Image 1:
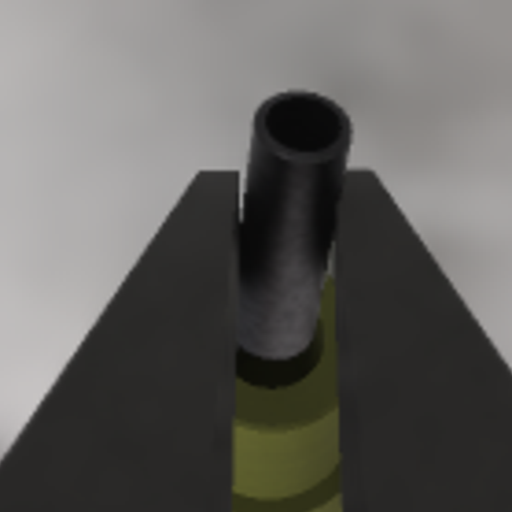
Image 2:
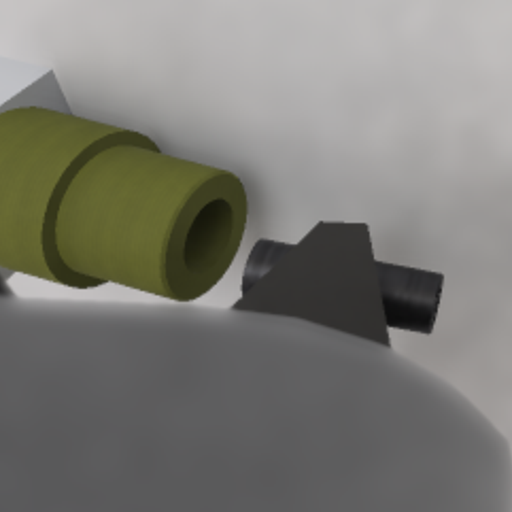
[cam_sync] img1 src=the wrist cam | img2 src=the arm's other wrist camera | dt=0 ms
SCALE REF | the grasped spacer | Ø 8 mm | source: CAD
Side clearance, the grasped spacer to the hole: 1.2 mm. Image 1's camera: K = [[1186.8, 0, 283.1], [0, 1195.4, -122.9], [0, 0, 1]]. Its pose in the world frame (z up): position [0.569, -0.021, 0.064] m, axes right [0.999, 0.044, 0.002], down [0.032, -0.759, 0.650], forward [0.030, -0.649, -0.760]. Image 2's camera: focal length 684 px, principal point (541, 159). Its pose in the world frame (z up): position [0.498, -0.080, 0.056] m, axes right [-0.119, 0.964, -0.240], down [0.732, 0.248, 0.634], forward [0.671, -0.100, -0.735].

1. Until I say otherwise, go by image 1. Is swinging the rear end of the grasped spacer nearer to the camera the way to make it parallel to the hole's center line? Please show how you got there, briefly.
If it were straight, the grasped spacer would be seen about 29° from end-on
It's seen about 38° from end-on
Its rear end leans 38 - 29 = 9° further from the camera, so its tip points nearer to the camera
Answer: yes

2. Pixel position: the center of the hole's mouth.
(271, 336)

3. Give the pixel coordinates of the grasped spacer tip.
(272, 319)

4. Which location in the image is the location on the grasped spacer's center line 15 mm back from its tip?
(290, 203)

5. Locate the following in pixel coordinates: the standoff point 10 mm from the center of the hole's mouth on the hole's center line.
(274, 279)

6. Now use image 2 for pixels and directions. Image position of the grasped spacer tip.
(255, 268)

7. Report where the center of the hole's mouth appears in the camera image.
(209, 236)

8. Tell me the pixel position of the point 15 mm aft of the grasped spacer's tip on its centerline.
(369, 290)

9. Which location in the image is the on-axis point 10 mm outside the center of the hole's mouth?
(278, 255)

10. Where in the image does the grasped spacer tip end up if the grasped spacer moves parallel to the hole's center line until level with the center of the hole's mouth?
(195, 252)

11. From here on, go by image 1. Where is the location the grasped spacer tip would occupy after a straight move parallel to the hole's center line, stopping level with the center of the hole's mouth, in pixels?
(270, 366)
